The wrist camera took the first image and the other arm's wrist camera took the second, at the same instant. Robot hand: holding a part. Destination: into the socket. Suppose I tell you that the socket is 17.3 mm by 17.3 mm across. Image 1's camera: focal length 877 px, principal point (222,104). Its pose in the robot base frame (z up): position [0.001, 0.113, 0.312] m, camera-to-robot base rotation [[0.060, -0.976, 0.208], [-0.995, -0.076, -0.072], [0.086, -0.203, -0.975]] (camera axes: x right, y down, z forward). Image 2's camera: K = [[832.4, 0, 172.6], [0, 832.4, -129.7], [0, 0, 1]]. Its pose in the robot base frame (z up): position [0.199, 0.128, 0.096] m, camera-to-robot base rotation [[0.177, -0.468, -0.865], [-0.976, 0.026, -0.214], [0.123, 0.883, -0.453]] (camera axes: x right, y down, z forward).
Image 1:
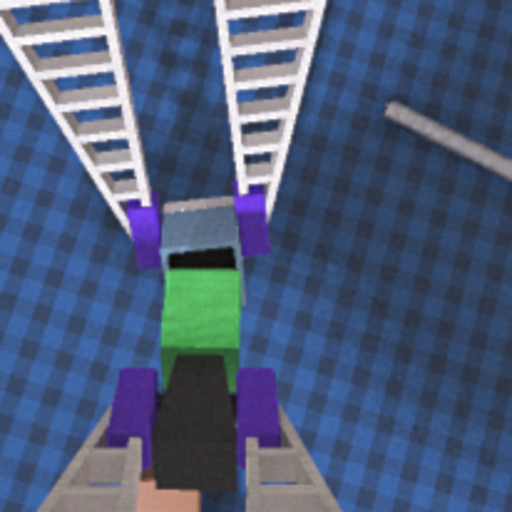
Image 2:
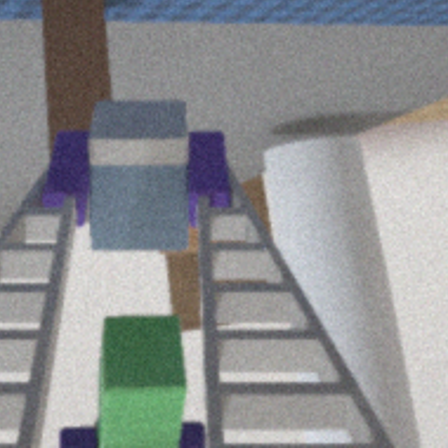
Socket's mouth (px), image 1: (204,278)
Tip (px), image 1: (204,291)
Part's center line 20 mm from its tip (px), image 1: (200,367)
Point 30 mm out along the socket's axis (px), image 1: (206,352)
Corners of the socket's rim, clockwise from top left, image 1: (166,253), (234,245), (240,302), (175,309)
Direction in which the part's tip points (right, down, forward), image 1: [0.03, -0.66, 0.75]
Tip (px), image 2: (144,349)
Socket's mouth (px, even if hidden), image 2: (140,224)
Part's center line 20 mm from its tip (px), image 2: (136,410)
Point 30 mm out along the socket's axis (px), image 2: (141,352)
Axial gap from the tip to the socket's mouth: 21.4 mm
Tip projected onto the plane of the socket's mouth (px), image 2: (143,252)
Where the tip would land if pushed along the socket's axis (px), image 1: (203,242)

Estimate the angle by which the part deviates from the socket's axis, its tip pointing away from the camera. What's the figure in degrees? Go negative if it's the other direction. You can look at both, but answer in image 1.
-19

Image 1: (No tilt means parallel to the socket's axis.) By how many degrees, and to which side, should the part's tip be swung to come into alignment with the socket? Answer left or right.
4 degrees, left

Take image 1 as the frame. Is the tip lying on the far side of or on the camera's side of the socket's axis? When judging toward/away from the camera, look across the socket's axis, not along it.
Camera's side

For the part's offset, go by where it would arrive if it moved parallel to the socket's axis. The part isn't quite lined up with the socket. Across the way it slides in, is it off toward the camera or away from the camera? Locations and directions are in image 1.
toward

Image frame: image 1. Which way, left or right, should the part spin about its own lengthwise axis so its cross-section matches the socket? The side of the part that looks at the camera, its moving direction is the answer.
Left

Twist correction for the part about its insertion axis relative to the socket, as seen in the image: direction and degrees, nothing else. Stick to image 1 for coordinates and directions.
counterclockwise 6°

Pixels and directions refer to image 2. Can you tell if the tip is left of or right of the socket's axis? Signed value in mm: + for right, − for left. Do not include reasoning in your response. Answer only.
+0.7
